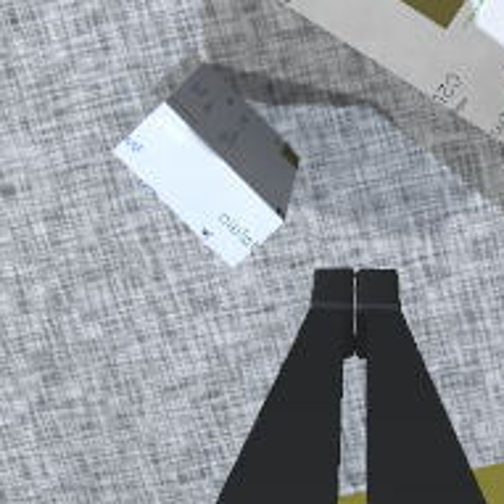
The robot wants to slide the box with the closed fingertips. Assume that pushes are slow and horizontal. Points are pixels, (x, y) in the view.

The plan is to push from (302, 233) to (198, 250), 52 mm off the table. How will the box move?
It slides, and turns clockwise by about 30° (seen from above).
